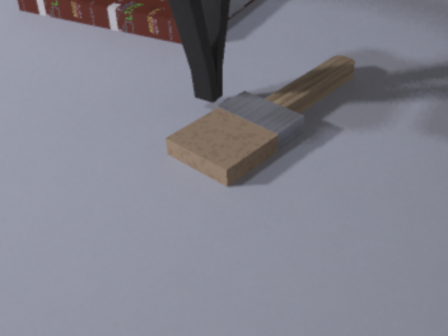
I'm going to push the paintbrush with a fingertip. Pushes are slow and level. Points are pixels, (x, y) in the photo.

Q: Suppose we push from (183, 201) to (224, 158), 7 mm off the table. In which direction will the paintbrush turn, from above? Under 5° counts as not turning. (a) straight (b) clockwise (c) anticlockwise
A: a
